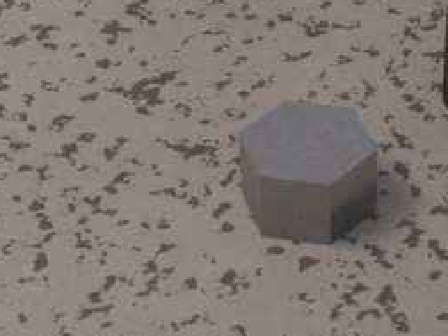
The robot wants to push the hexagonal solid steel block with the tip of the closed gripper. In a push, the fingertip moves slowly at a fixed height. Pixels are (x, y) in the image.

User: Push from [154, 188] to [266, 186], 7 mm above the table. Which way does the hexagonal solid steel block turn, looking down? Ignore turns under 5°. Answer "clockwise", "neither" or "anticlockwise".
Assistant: neither
